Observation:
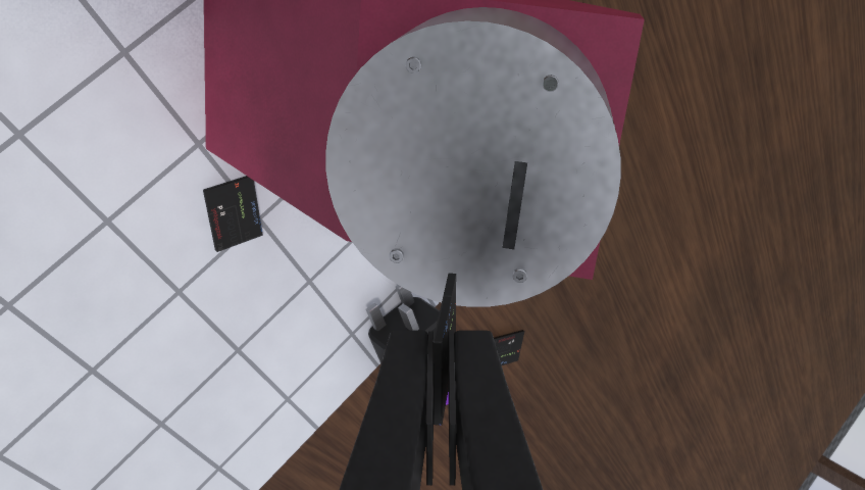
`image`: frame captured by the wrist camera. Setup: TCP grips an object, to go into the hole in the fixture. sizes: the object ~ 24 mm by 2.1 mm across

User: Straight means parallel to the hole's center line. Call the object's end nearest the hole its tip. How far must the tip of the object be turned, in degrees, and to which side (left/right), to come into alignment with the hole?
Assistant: 3 degrees, right
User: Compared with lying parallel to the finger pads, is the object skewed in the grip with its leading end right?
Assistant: Yes
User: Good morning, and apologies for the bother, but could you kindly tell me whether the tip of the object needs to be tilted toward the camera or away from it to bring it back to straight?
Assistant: Away
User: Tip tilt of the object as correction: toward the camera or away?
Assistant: As correction, the tip should be tilted 4° away from the camera.
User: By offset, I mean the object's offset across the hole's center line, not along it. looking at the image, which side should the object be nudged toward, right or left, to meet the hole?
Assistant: right
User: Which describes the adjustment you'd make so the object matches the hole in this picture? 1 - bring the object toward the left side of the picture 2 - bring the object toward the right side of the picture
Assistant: 2
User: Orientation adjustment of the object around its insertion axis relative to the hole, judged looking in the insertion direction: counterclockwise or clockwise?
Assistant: clockwise
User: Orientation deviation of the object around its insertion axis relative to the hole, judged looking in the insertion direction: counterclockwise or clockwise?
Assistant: counterclockwise
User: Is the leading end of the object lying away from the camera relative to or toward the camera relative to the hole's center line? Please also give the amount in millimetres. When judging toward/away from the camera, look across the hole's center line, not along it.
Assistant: 27.9 mm away
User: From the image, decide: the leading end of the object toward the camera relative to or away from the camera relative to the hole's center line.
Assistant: Away
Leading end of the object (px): (452, 311)
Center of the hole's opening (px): (514, 206)
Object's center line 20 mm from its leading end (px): (443, 355)
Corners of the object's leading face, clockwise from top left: (448, 272), (456, 273), (455, 349), (448, 348)
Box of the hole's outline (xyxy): [502, 161, 527, 249]
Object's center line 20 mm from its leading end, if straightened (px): (440, 349)
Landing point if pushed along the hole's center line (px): (459, 287)
